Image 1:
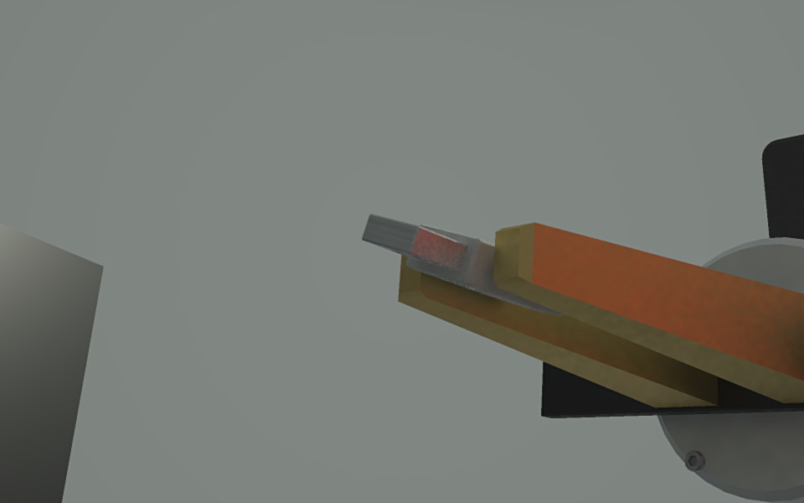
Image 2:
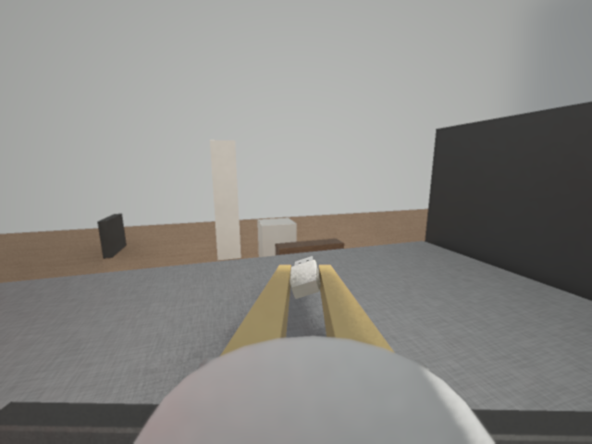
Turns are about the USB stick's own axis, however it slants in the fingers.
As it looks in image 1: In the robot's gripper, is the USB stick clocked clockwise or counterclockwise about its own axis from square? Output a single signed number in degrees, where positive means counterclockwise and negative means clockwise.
-19
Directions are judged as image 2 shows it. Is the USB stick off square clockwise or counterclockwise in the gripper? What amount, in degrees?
Counterclockwise, 19°
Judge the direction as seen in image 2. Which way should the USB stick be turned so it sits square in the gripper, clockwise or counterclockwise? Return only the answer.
Clockwise
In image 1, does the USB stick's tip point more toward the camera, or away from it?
Toward
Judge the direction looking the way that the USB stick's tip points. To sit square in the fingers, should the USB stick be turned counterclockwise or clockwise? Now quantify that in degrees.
Clockwise, 19°
